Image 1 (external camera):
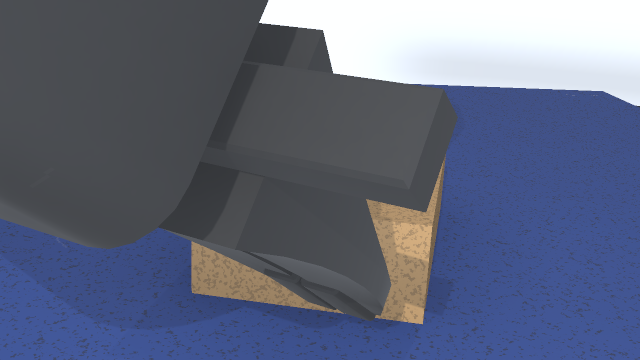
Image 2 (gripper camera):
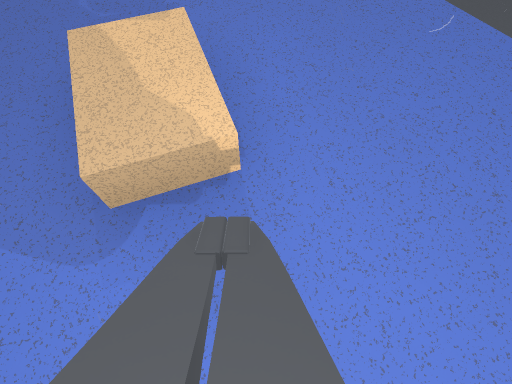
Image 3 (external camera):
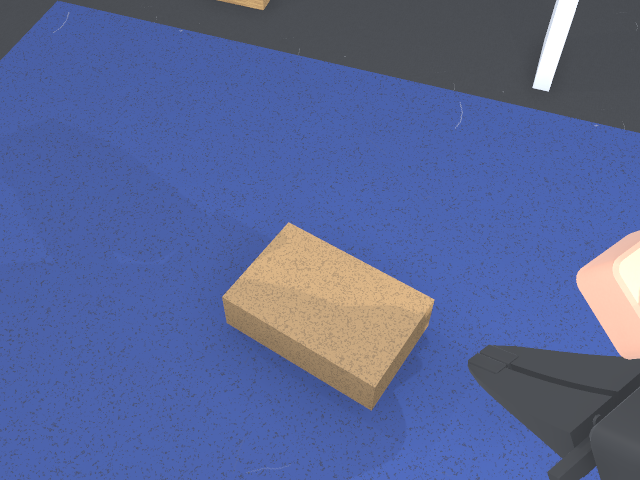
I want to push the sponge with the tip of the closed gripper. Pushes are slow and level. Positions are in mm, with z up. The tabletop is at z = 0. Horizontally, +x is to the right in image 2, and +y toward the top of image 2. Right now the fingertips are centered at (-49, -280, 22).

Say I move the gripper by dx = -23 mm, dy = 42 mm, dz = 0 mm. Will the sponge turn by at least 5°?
No

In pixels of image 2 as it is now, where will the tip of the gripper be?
(177, 133)

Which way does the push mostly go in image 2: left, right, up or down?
up

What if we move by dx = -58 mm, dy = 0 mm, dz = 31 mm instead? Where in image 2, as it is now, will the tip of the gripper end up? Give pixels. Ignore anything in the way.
(1, 179)

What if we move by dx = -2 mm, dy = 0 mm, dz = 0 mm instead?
(222, 224)
